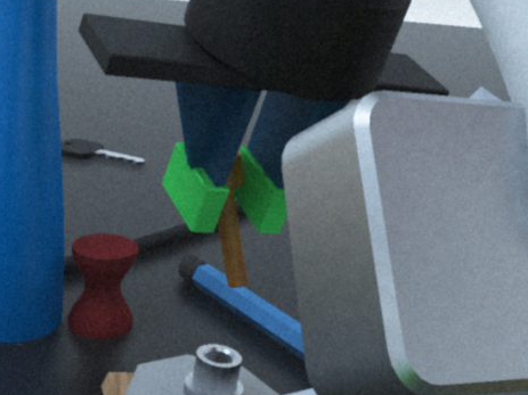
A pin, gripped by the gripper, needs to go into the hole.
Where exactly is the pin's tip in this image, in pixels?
[238, 284]
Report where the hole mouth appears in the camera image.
[219, 355]
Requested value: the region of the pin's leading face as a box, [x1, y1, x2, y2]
[228, 281, 248, 288]
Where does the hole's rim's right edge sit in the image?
[233, 358]
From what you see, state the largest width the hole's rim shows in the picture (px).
28 px
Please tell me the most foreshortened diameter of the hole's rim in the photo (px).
13 px
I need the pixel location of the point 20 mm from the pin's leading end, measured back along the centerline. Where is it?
[227, 217]
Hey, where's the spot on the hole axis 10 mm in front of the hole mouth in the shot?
[224, 323]
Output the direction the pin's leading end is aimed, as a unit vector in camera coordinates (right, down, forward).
[0.16, 0.99, 0.00]
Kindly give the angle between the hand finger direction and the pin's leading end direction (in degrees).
34°
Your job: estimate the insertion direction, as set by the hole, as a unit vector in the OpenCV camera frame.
[-0.17, 0.98, 0.12]
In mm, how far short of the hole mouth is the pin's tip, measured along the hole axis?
22.8 mm
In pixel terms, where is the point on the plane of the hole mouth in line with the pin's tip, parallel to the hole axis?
[225, 358]
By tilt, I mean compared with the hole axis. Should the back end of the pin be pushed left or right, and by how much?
Right, 19°
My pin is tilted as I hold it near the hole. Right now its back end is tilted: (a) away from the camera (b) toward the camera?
a
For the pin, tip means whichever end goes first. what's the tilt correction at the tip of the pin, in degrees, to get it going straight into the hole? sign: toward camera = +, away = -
-6°
